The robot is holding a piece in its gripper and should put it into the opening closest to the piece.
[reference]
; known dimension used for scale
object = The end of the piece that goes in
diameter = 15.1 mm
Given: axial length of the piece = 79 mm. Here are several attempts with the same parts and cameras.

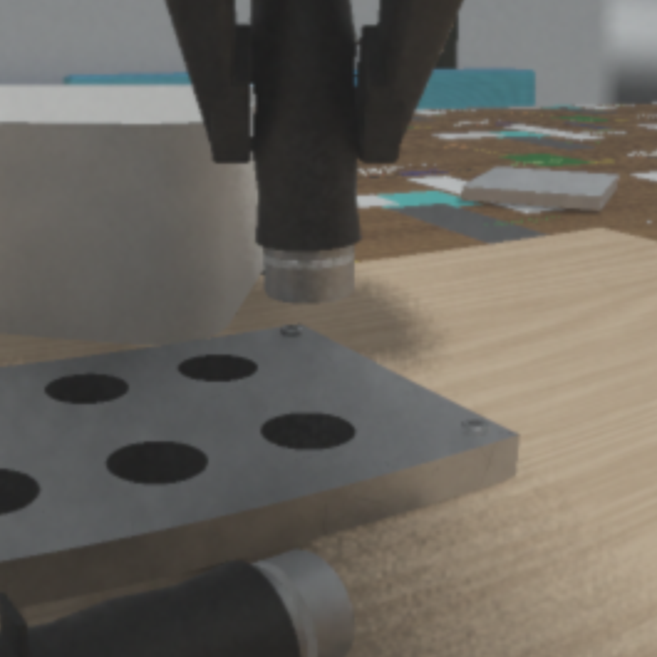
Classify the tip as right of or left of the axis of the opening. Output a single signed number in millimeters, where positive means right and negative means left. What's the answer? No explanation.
-0.1

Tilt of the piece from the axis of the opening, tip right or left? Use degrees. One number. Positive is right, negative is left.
2

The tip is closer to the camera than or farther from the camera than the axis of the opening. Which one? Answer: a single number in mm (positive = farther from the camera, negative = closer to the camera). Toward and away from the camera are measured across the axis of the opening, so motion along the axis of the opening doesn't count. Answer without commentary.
2.1

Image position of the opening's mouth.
[308, 430]

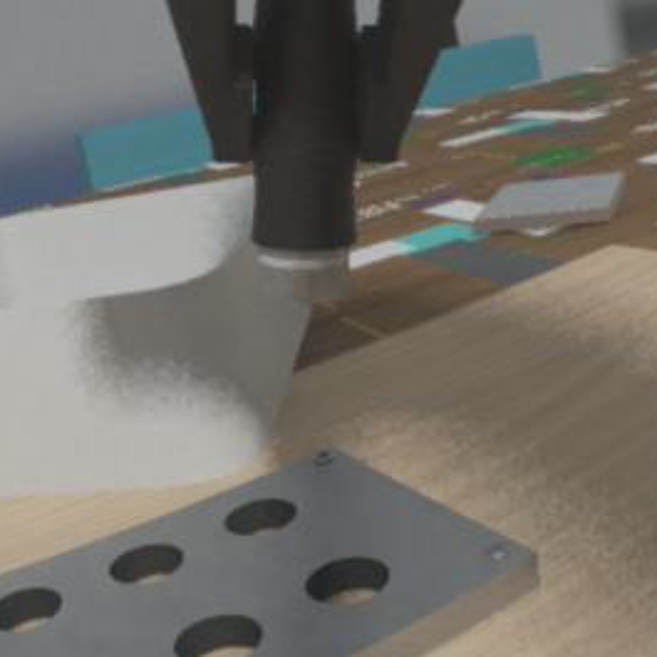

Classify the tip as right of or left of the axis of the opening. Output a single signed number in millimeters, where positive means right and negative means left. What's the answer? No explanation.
2.2

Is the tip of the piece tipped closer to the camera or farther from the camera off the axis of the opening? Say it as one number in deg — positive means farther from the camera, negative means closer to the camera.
0

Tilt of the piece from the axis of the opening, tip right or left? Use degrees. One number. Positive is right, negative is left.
-11

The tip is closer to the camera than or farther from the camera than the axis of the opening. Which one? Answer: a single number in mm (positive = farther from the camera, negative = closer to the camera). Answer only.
-3.6

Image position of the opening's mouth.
[347, 580]

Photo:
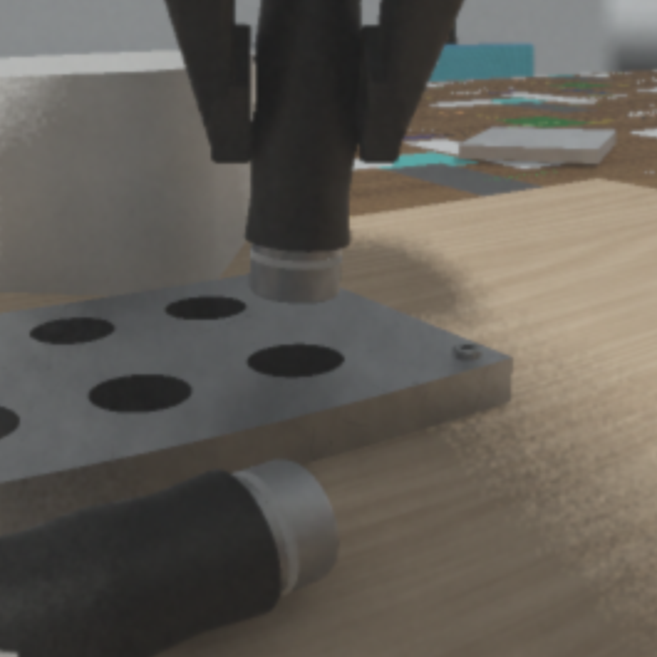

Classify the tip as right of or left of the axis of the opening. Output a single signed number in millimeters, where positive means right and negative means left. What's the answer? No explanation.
0.1

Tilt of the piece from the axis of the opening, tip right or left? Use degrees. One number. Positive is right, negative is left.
-5

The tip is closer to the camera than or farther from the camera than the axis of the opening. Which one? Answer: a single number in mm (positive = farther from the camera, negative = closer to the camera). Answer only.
2.5

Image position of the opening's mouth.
[295, 359]
